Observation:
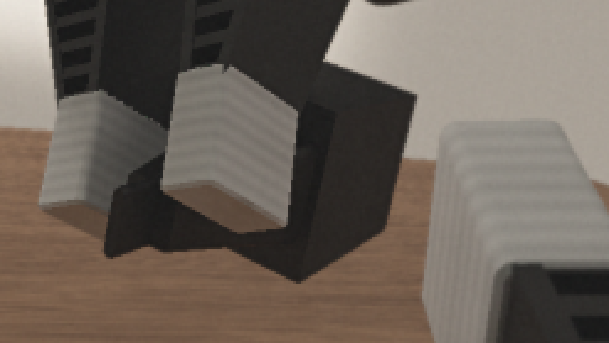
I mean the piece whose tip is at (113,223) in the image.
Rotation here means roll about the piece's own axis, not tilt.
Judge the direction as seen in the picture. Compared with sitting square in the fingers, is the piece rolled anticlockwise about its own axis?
no

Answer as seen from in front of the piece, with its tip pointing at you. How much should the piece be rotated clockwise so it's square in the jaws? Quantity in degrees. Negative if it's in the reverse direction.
-29

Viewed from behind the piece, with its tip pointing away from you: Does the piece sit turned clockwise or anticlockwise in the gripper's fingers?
anticlockwise
